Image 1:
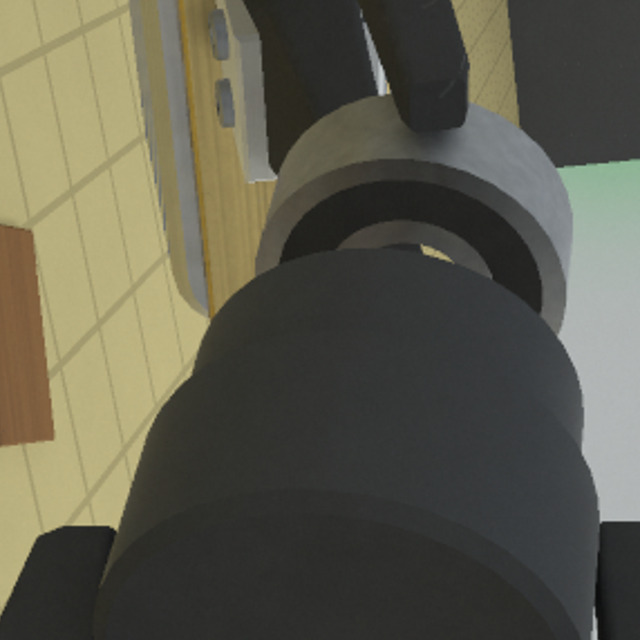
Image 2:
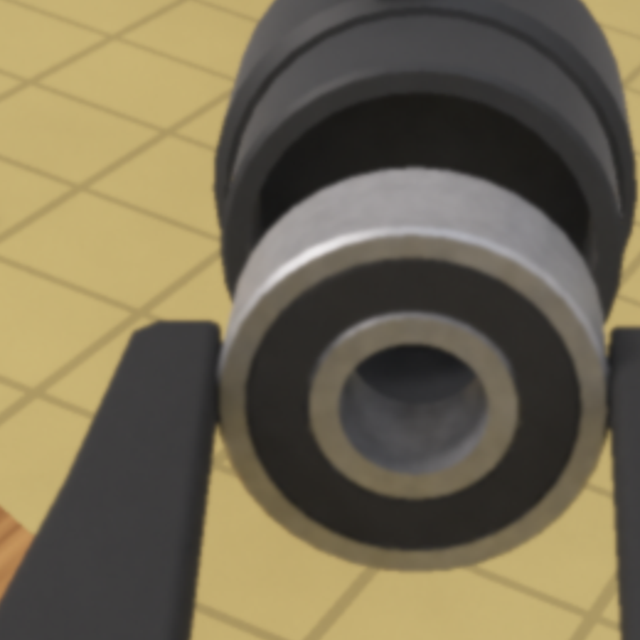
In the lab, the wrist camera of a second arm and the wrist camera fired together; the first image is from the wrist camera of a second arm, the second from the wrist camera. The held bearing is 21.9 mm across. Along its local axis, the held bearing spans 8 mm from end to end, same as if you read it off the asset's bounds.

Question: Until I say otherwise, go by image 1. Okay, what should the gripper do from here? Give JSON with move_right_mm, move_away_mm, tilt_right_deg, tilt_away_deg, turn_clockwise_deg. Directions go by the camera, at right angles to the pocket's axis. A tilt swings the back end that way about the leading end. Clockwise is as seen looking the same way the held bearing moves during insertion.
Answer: {"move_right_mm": 0.0, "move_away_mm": 0.0, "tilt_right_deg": 0, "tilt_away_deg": 0, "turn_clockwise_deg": 0}

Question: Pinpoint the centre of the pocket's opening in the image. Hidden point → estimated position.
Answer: [388, 403]

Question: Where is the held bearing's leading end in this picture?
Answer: [409, 291]

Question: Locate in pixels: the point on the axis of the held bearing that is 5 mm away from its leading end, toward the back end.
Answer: [418, 248]

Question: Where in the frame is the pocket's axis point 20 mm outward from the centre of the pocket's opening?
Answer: [423, 221]

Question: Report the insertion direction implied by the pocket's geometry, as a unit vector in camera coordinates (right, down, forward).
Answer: [-0.11, 0.74, -0.67]

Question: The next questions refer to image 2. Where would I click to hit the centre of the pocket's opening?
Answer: [422, 256]

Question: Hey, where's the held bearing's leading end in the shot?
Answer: [417, 341]

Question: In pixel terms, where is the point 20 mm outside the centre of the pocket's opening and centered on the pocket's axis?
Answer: [413, 410]

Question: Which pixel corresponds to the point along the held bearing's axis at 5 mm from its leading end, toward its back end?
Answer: [415, 382]

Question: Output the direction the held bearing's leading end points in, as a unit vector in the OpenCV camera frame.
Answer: [-0.03, -0.48, 0.88]

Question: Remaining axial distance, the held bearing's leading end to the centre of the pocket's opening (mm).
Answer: 11.8 mm

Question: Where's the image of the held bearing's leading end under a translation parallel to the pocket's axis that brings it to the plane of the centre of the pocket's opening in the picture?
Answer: [422, 256]

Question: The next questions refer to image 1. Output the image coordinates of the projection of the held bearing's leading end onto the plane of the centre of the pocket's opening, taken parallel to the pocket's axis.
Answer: [388, 403]
